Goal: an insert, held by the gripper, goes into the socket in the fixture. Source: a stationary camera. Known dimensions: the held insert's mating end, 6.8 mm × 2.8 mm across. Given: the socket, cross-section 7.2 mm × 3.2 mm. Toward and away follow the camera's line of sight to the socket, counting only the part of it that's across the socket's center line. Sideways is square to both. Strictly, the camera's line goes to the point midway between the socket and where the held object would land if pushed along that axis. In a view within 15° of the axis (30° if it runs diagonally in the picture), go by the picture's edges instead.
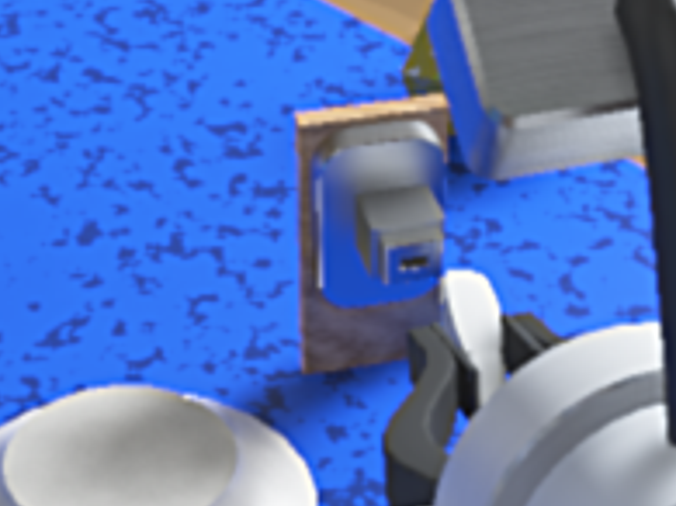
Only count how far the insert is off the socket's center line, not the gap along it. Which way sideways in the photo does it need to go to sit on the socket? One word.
left

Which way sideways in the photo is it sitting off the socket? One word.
right

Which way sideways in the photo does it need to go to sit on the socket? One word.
left

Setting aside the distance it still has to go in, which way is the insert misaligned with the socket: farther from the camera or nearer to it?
Farther

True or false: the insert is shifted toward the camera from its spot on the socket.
False

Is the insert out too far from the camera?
Yes

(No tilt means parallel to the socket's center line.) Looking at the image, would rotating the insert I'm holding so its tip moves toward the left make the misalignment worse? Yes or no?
No

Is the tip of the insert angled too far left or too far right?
Too far right
